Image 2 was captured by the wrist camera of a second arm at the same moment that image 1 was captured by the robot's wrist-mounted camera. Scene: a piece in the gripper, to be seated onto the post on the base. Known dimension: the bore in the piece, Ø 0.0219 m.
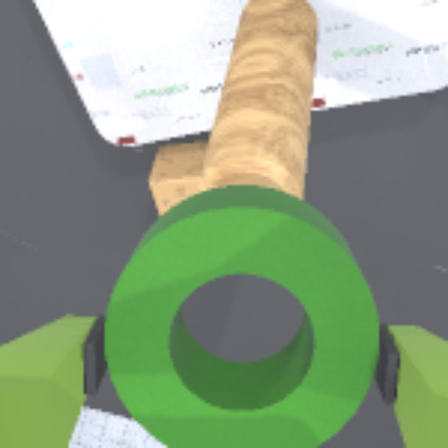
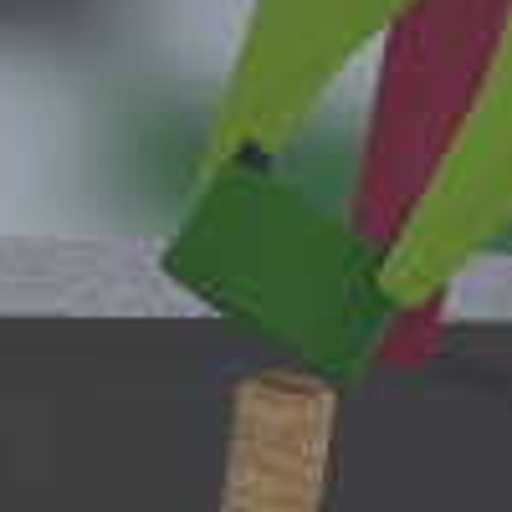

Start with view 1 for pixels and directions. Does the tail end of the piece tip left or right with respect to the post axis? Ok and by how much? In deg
Right, 2°

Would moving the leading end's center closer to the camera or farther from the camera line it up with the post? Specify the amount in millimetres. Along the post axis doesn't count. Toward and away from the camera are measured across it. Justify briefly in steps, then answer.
View 1: leading end at [242, 303], post at [248, 205]
View 2: leading end at [253, 327], post at [288, 383]
Let g be the gap along the axis, d the offset away from view 1's camera, and s the offset to the right in view 1
s ≈ 1.8 mm
In view 1 it looks 16.8 mm out along the axis: 0.65 g + 0.76 d - 0.01 s = 16.8
In view 2 it looks 9.1 mm out along the axis: 0.96 g - 0.18 d - 0.21 s = 9.1
Solving: g = 12.1 mm, d = 11.8 mm
Final answer: Closer, 11.8 mm

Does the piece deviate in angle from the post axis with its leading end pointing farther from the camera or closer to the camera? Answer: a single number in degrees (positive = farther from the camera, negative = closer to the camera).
30
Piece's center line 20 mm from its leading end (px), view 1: [241, 341]
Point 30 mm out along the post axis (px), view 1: [226, 334]
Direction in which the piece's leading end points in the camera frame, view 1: [0.01, -0.32, 0.95]
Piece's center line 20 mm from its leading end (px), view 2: [313, 233]
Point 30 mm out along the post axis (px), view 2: [313, 227]
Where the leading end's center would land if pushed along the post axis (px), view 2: [244, 390]
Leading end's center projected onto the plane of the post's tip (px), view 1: [250, 255]
